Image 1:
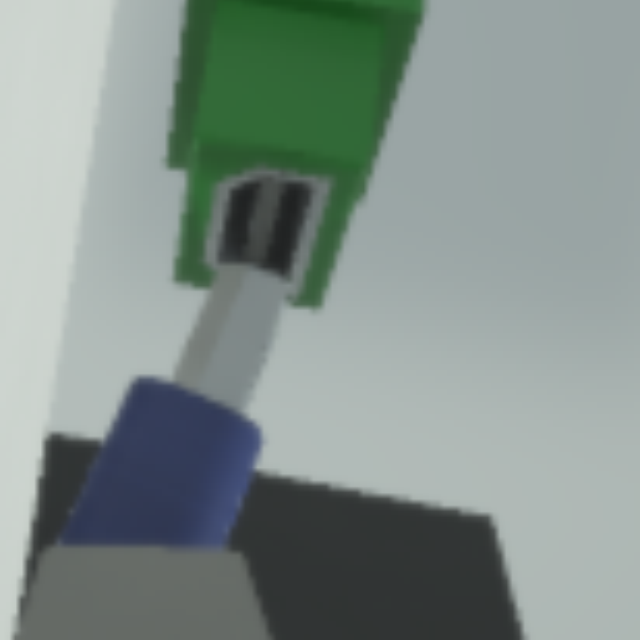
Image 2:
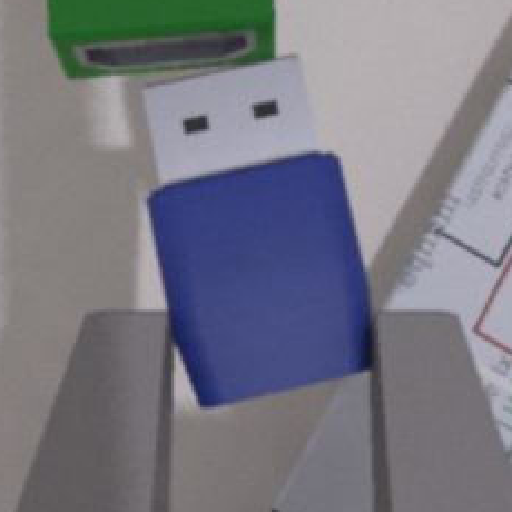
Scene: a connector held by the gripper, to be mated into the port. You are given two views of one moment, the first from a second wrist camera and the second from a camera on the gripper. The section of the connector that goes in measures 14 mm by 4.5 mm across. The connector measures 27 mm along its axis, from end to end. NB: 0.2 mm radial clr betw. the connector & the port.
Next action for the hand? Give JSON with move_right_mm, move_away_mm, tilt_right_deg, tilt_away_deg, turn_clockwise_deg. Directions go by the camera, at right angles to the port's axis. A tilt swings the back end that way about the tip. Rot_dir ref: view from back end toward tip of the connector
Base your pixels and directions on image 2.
{"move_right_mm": -4.6, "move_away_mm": 0.2, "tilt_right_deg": -8, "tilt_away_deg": -13, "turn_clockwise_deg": 0}
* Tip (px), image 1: (250, 300)
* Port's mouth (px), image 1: (261, 232)
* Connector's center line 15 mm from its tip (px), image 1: (156, 518)
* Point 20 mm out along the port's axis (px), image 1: (212, 545)
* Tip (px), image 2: (220, 72)
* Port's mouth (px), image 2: (167, 51)
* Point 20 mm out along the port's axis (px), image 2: (180, 276)
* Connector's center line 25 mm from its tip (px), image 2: (281, 360)
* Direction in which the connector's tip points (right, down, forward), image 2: [-0.21, -0.95, 0.22]
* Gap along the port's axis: 2.5 mm
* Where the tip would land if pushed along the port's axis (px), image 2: (218, 47)
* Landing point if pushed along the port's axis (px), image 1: (255, 265)
